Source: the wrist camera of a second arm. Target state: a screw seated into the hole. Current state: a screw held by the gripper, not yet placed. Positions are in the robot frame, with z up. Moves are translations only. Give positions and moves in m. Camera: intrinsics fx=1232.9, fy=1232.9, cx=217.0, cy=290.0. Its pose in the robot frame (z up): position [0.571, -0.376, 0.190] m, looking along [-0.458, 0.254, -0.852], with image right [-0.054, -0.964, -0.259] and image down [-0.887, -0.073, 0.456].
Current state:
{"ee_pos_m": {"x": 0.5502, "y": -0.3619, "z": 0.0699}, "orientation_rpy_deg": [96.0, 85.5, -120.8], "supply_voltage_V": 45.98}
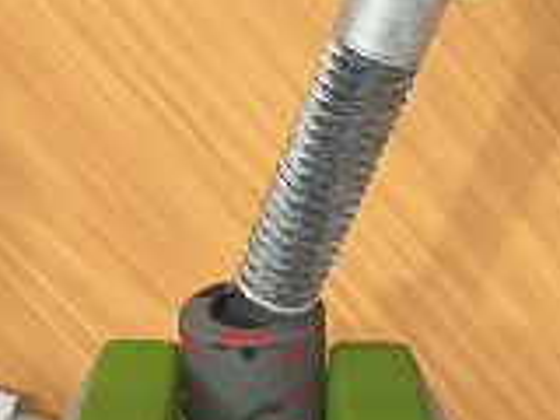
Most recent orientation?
[96.0, 85.5, -120.8]
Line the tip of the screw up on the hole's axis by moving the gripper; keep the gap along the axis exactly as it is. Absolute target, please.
{"x": 0.5502, "y": -0.3589, "z": 0.0689}
